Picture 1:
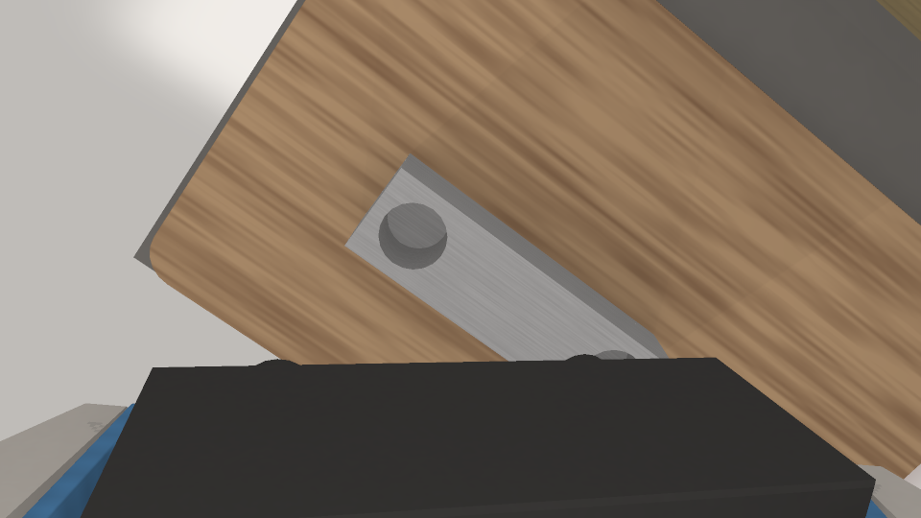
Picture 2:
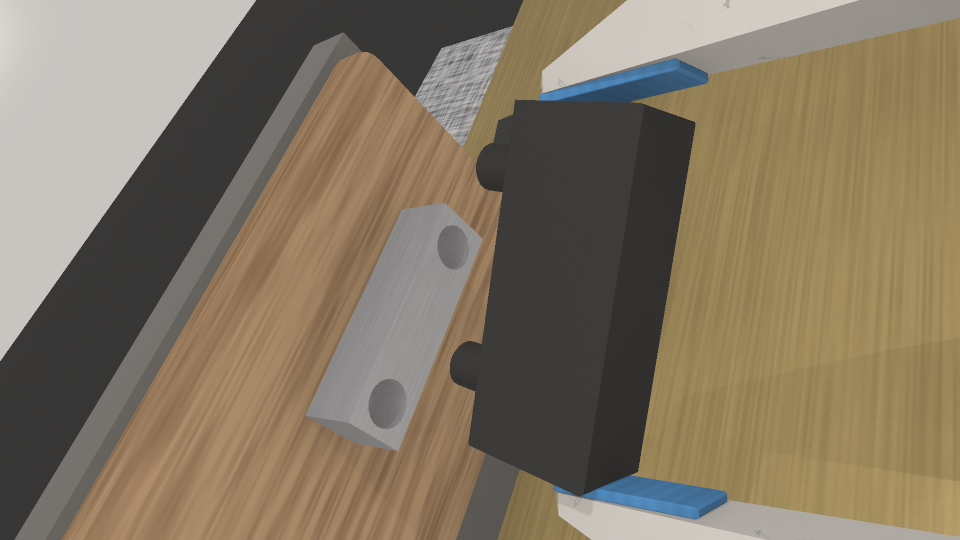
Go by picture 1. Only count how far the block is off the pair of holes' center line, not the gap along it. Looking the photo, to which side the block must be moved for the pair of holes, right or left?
Right

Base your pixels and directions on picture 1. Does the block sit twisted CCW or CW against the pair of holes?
It sits twisted 32° CCW.

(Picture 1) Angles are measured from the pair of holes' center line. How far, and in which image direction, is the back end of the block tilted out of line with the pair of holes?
13° to the right

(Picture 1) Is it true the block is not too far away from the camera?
No
